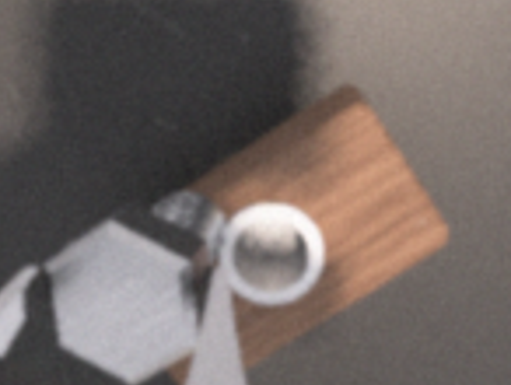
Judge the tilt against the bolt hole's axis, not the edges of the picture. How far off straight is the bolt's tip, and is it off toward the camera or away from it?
2°, toward the camera

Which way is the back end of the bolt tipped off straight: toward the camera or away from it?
The back end is tipped away from the camera.

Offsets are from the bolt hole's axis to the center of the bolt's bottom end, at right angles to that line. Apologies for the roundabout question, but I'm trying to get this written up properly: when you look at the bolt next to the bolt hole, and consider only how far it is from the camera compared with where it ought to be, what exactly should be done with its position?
Move it farther from the camera

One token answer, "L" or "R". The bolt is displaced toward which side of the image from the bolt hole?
L

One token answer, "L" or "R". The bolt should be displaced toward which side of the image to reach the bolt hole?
R

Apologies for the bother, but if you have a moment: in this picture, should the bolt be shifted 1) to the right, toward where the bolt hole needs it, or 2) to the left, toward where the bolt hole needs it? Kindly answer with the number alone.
1

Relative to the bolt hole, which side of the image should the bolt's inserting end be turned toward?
Left

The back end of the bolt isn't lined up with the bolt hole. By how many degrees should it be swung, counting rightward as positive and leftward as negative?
+9°
